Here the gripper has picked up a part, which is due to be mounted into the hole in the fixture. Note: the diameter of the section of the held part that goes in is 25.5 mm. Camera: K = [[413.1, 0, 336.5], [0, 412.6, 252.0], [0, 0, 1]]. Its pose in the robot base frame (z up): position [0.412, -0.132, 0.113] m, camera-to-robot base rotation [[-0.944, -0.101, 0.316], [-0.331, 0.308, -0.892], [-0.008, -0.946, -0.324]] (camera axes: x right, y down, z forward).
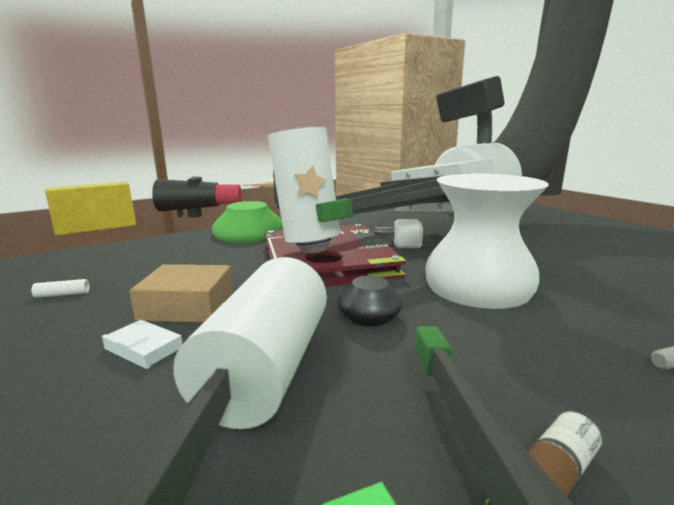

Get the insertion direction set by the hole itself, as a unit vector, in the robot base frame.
[0.00, 0.00, -1.00]

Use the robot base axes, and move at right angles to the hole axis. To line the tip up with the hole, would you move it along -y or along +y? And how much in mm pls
+y, 2.0 mm

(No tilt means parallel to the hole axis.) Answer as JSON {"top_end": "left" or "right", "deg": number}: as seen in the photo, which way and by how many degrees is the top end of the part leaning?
{"top_end": "left", "deg": 7.1}

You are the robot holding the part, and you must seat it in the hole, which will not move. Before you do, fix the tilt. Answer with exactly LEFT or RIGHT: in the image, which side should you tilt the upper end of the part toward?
RIGHT

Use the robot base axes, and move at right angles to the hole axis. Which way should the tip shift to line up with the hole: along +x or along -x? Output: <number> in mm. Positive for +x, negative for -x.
-7.8

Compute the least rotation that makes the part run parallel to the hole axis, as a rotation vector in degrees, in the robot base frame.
[-5, -10, 0]

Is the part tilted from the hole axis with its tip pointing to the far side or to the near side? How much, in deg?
near side, 8.6 deg

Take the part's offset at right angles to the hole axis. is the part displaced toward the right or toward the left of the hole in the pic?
toward the left

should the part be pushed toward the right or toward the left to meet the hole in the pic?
toward the right

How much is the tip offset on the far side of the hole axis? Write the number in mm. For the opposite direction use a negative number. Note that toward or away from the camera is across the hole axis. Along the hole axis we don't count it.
4.8
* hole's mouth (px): (324, 256)
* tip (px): (314, 250)
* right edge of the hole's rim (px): (341, 256)
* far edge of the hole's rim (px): (323, 250)
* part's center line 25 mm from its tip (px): (309, 216)
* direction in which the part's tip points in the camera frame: [0.14, 0.97, 0.18]
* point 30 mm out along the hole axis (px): (323, 216)
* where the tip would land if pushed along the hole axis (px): (315, 254)
